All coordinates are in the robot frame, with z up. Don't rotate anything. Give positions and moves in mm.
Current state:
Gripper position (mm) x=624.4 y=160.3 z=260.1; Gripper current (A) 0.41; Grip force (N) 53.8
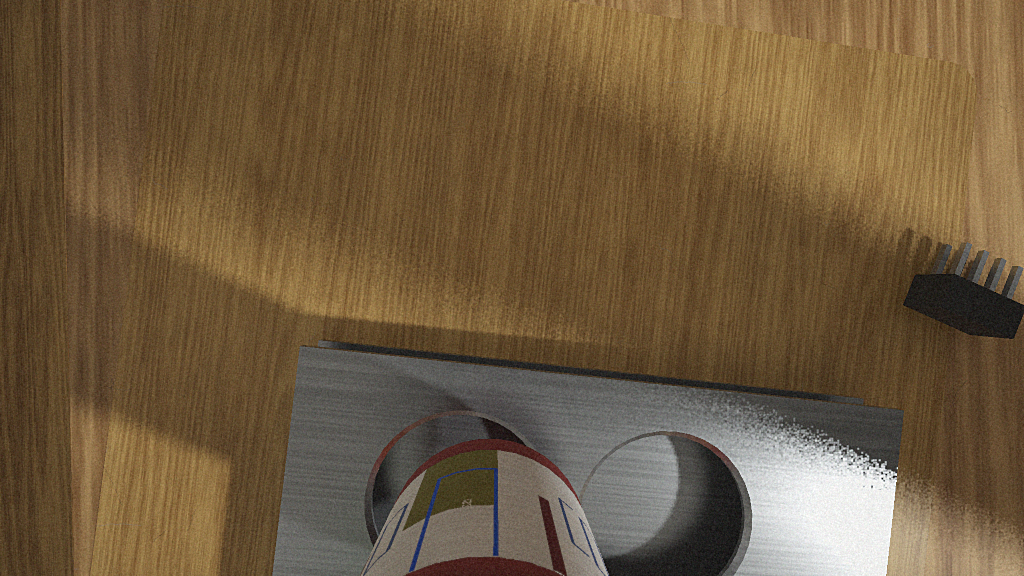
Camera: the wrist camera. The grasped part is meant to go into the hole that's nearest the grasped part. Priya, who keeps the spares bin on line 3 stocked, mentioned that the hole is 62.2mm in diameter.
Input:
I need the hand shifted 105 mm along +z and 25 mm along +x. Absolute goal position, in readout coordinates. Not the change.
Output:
x=649.4 y=160.3 z=365.1
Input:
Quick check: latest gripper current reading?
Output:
0.41 A
